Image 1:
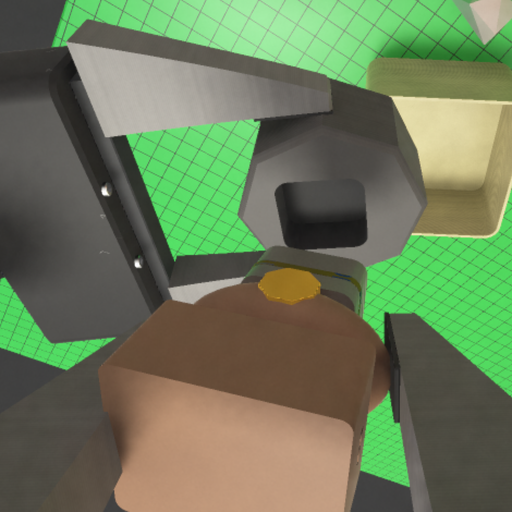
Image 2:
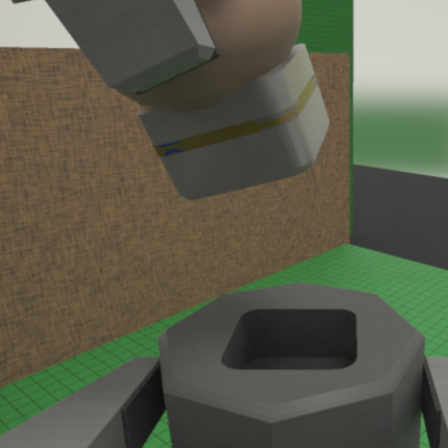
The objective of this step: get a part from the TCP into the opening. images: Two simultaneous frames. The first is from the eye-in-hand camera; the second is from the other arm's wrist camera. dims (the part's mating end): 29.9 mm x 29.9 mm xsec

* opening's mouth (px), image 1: [322, 216]
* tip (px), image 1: [314, 296]
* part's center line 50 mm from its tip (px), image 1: [246, 423]
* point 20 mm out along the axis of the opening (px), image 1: [320, 254]
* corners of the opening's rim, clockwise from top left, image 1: [272, 183], [364, 177], [368, 246], [285, 250]
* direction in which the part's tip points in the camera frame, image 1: [0.22, -0.39, 0.89]
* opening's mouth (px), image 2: [294, 335]
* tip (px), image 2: [260, 160]
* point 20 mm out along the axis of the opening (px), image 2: [291, 260]
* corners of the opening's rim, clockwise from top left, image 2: [244, 308], [356, 308], [357, 369], [215, 369]
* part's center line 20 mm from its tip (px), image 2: [222, 68]
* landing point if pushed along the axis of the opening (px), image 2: [271, 336]
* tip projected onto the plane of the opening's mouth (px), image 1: [319, 203]

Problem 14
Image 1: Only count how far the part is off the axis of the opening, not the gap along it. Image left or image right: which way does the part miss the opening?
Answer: Image left

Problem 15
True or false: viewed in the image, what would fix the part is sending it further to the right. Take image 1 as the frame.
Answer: True

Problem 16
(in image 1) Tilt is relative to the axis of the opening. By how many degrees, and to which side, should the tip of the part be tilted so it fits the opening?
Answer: 14° to the left

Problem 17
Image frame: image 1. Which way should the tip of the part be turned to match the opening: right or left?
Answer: Left

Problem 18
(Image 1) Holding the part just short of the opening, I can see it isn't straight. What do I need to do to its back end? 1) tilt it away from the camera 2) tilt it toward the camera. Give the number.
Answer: 1

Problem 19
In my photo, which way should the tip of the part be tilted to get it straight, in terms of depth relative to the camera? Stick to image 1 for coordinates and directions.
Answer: Toward the camera

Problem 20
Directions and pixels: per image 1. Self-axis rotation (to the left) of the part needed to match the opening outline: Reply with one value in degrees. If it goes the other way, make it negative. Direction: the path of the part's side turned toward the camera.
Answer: 8

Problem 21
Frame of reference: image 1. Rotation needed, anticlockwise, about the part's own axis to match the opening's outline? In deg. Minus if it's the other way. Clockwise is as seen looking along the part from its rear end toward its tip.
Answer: 8

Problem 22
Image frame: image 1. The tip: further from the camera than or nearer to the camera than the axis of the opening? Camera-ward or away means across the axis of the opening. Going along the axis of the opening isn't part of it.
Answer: nearer

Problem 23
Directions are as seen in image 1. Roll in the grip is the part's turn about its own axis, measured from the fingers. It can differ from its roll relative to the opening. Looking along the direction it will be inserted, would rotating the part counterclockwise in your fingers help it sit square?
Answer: Yes

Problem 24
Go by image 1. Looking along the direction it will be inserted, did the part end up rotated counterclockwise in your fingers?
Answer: No

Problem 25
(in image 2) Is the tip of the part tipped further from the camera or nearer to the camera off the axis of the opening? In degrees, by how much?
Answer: further, 9°

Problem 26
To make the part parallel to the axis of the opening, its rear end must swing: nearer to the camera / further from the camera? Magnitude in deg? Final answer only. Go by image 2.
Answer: further, 9°
